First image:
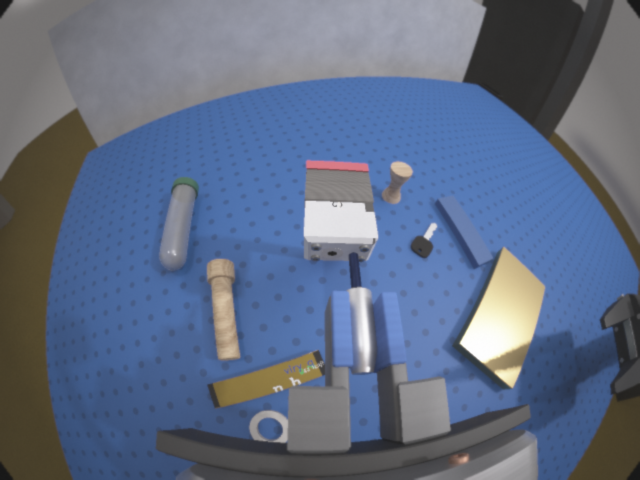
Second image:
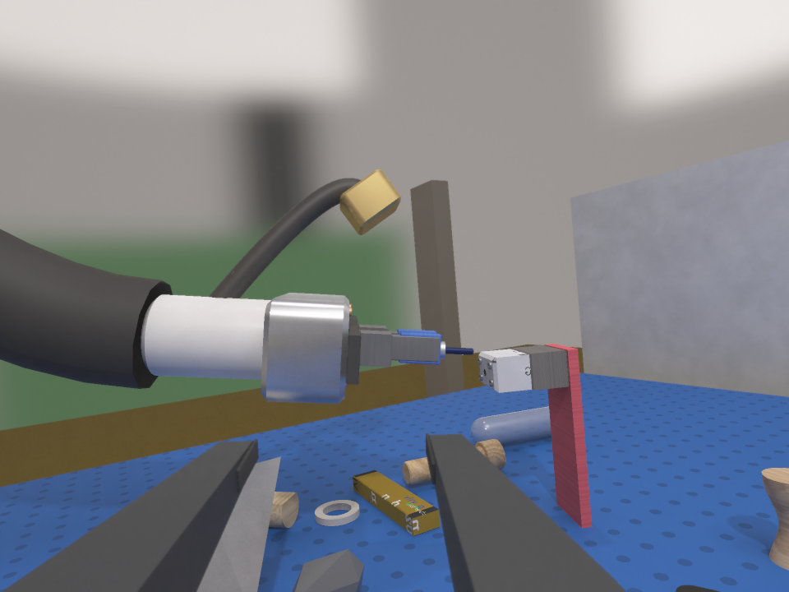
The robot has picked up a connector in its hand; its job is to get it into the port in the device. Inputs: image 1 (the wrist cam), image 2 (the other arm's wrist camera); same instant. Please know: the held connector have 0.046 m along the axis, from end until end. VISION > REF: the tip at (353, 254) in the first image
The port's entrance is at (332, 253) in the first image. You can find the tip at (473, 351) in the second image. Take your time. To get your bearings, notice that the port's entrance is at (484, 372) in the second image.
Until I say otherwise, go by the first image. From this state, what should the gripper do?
Tilt the connector's tail end 8 deg to the far side, pivoting on its tip. Shift the connector 9.0 mm left and 13.4 mm to the far side. Then slide it straight in.
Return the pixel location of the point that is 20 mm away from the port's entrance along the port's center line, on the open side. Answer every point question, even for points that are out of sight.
(333, 294)
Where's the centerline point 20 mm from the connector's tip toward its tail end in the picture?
(357, 299)
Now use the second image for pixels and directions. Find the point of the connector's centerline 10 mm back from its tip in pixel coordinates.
(456, 350)
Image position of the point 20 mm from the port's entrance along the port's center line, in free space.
(453, 375)
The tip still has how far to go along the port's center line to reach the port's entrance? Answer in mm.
8.2 mm
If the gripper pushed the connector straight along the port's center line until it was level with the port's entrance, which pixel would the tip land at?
(486, 350)
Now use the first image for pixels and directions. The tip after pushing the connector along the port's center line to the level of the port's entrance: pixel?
(351, 237)
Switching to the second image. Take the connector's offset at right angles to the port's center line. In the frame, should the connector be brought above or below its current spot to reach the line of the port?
Below
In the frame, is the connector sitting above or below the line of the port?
Above
